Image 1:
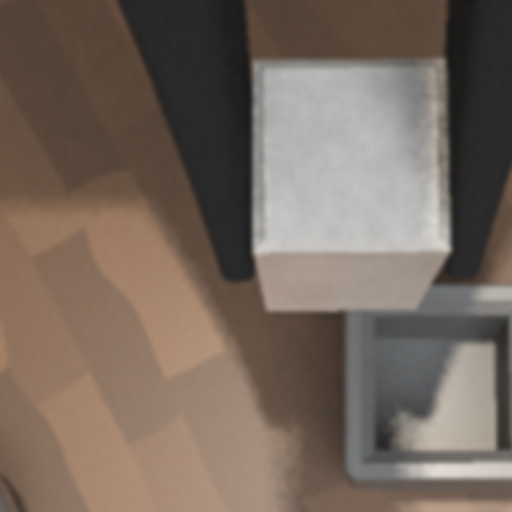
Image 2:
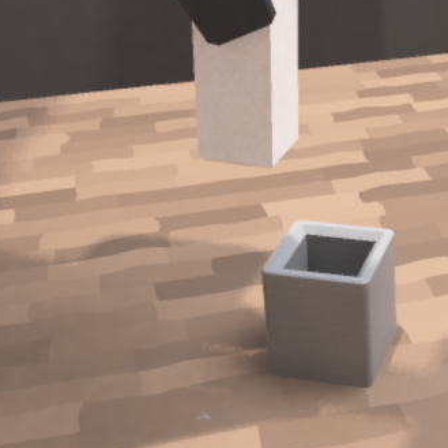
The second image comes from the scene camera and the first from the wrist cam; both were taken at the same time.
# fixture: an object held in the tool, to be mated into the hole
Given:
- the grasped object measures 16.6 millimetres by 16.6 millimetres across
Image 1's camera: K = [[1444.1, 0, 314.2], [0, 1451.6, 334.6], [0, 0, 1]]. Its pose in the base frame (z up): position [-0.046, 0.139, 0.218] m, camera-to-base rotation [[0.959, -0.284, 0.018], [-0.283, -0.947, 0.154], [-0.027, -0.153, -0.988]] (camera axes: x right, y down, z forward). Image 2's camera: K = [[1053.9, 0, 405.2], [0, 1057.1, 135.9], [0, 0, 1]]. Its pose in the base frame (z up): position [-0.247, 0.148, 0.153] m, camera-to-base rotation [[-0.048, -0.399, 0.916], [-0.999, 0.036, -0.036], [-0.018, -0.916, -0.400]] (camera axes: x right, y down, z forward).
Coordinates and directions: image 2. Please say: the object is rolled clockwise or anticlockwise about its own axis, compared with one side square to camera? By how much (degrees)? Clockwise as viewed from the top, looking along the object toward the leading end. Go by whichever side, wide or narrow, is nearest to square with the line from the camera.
clockwise, 22°

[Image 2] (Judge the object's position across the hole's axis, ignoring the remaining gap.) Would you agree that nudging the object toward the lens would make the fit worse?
Yes

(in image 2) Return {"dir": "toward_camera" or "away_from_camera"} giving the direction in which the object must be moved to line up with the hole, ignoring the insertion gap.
{"dir": "away_from_camera"}

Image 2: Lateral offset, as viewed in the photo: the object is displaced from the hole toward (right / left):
Left

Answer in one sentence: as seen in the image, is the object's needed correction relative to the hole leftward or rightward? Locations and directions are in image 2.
Its needed correction is rightward.
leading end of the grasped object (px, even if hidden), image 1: (340, 237)
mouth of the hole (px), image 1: (443, 380)
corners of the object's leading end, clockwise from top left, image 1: (274, 174), (403, 173), (406, 302), (275, 303)
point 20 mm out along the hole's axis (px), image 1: (453, 360)
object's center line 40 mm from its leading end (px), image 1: (350, 155)
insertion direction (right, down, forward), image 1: [0.03, 0.15, 0.99]
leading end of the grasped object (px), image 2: (249, 151)
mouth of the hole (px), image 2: (329, 249)
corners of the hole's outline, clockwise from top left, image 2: (305, 227), (376, 235), (355, 272), (280, 264)
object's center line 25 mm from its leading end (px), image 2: (246, 41)
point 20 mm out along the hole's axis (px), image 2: (325, 173)
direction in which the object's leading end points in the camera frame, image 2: [-0.03, 0.92, 0.38]
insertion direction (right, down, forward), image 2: [0.02, 0.92, 0.40]
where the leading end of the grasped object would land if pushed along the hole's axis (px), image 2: (259, 272)
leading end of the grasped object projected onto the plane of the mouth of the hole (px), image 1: (342, 287)

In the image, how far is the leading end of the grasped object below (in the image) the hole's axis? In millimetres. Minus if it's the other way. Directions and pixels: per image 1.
-12.5

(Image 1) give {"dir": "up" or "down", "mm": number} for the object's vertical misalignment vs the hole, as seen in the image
{"dir": "up", "mm": 12.5}
